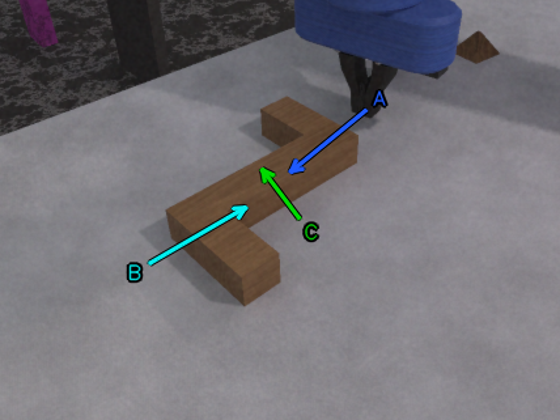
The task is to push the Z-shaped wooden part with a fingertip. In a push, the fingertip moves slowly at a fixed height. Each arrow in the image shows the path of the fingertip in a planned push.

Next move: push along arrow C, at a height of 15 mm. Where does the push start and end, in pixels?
From (299, 218) to (262, 170)

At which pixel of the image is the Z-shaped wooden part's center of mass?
(269, 184)

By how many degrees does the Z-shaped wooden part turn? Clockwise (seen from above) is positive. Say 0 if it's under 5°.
0
